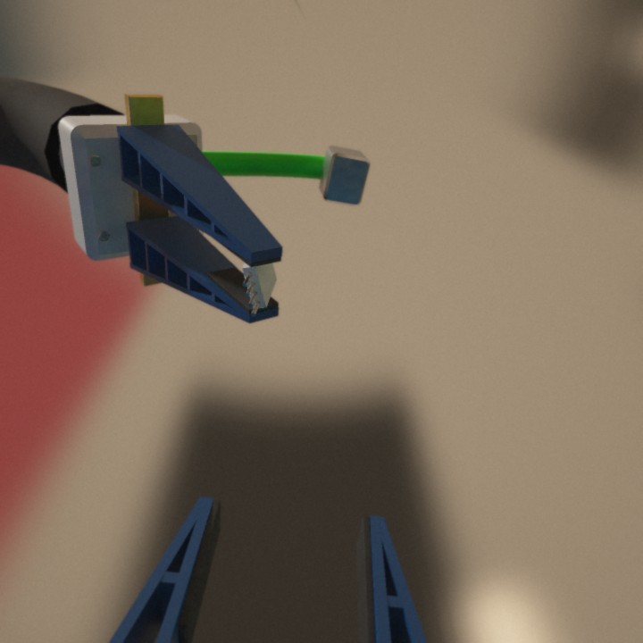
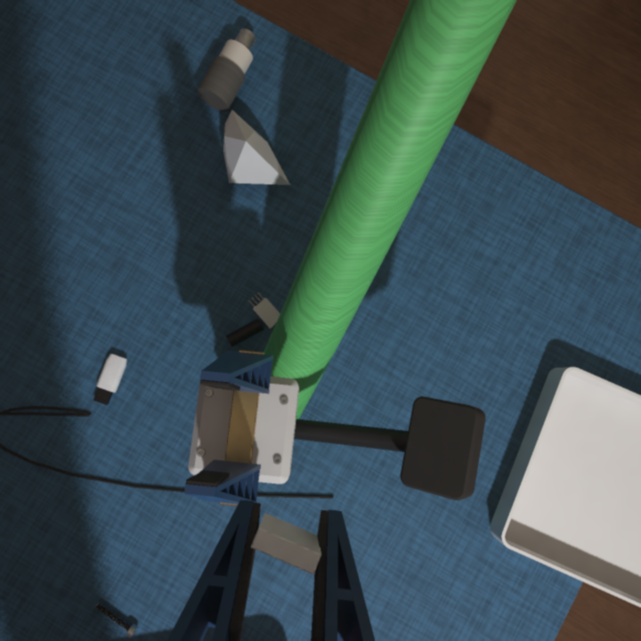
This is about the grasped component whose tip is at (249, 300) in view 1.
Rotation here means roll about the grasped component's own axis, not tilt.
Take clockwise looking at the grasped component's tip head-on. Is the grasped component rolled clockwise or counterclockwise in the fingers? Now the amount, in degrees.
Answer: Counterclockwise, 16°
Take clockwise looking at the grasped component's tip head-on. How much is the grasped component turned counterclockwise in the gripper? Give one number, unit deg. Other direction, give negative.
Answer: 16
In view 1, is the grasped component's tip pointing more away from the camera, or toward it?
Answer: Toward
